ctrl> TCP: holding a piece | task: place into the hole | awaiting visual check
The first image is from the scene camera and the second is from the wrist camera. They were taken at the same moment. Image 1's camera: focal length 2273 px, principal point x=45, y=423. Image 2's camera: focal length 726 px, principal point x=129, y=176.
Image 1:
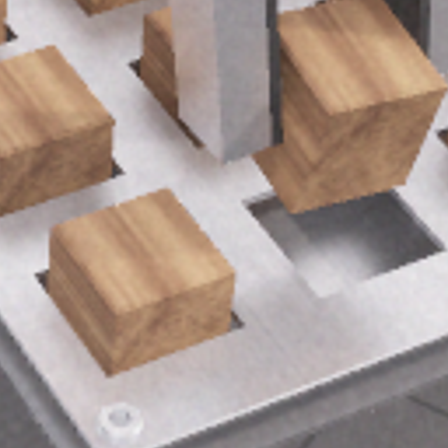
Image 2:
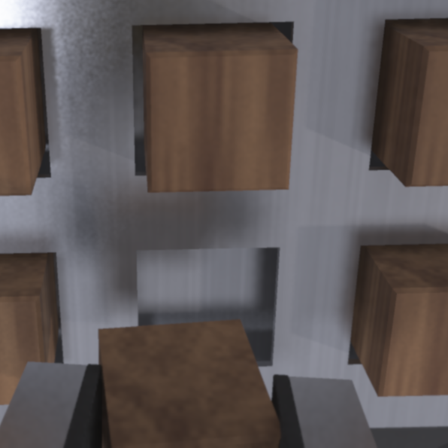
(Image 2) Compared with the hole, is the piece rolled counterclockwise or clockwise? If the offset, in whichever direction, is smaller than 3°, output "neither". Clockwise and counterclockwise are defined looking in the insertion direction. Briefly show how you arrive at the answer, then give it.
Across its leading end, its midline runs from x=102, y=379 to x=229, y=370
Matched to the hole, that would run from x=102, y=380 to x=229, y=368
So it's rolled about 1° clockwise
Final answer: neither
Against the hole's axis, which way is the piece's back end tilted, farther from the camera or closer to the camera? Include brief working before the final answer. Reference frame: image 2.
If it were straight, the piece would be seen about 37° from end-on
It's seen about 45° from end-on
Its back end leans 45 - 37 = 8° farther from the camera, so its leading end points closer to the camera
Final answer: Farther
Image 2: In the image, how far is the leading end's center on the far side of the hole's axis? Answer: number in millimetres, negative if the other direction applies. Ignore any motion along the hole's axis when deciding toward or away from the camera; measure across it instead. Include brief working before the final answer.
Image 2: leading end at x=166, y=374, hole at x=206, y=310
Image 1: leading end at x=313, y=154, hole at x=343, y=225
Let g be the gap along the axis, d the offset away from image 2's camera, and s the offset to the right in image 2
s ≈ -7.9 mm
In image 2 it looks 8.4 mm out along the axis: 0.54 g + 0.84 d + 0.05 s = 8.4
In image 1 it looks 9.9 mm out along the axis: 0.73 g - 0.47 d + 0.5 s = 9.9
Solving: g = 18.2 mm, d = -1.2 mm
Final answer: -1.2
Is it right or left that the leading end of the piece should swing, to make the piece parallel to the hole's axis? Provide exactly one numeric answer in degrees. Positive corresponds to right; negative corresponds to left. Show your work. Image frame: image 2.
Leading end at x=166, y=374
10 mm back along its center line: x=178, y=425
If it were straight, that would be at x=170, y=419
The difference has a component of 6.4 px right
At about 7.15 px/mm, that's 6.4 / 7.15 = 0.9 mm
Its back end leans asin(0.9 / 10) = 5° that way, so its leading end points left
Final answer: 5
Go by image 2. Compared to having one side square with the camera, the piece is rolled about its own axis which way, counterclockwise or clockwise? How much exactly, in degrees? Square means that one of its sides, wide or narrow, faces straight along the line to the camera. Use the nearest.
Clockwise, 11°
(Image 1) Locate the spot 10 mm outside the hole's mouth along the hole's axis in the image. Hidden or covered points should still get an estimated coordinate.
x=351, y=179
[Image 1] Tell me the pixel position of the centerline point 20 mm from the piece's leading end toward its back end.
x=350, y=60
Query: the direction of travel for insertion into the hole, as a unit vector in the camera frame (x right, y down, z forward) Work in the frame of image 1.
[-0.03, 0.65, 0.76]
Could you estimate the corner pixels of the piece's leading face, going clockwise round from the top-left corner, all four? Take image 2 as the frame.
x=102, y=329, x=234, y=320, x=225, y=415, x=103, y=425
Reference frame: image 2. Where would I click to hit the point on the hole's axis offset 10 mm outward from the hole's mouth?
x=213, y=344
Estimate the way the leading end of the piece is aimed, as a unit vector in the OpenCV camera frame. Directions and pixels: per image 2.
[-0.11, -0.48, 0.87]
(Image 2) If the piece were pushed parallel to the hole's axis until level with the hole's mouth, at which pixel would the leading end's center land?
x=161, y=309
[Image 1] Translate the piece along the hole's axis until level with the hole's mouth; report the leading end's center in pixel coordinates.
x=299, y=239
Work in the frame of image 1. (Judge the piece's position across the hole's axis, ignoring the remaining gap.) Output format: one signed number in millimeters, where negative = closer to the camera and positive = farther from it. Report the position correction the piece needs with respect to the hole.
4.7
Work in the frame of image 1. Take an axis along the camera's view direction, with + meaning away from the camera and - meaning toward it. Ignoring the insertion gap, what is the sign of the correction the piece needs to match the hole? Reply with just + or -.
+
